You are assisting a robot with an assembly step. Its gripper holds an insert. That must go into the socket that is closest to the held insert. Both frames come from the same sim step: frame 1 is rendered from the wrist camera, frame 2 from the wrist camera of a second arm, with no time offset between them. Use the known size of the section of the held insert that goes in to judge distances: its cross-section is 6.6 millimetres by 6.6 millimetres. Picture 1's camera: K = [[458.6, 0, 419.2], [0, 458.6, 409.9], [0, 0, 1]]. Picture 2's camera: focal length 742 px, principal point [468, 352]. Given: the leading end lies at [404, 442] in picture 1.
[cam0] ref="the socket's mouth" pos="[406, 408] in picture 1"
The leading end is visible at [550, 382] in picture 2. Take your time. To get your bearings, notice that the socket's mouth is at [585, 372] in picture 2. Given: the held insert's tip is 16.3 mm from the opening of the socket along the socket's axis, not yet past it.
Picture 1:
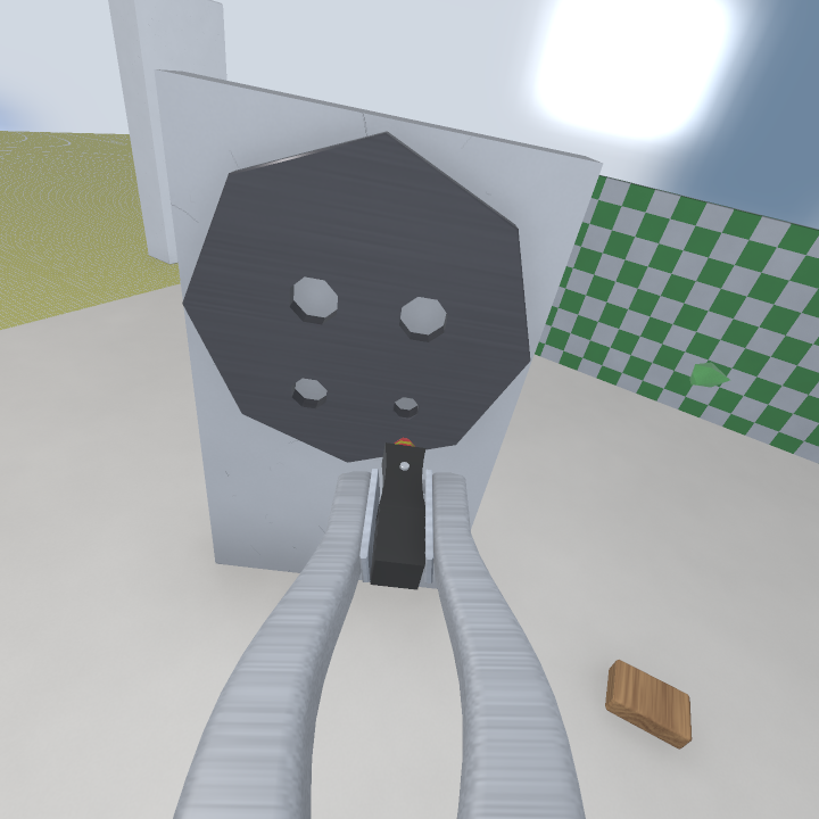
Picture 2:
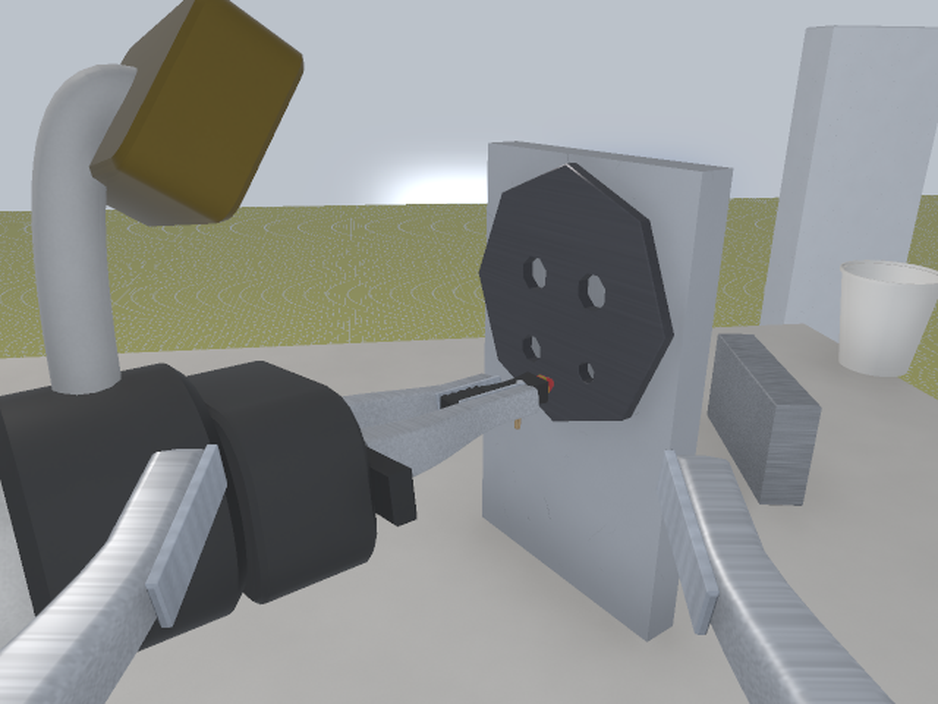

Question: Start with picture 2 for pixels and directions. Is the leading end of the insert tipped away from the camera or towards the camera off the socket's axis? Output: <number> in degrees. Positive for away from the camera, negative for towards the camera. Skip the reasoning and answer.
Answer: 0
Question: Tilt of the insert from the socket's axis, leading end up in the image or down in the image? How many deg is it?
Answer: 0°
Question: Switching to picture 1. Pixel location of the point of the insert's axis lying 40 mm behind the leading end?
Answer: [397, 570]
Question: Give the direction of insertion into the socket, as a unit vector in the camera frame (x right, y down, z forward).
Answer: [0.01, -0.57, 0.82]
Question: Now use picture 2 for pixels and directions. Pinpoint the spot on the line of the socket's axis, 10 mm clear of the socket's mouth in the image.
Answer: [564, 379]
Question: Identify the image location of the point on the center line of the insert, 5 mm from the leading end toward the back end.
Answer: [539, 386]
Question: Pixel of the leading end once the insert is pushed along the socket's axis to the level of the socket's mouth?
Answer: [585, 371]
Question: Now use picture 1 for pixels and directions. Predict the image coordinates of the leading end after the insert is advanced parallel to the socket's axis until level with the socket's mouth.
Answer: [406, 407]
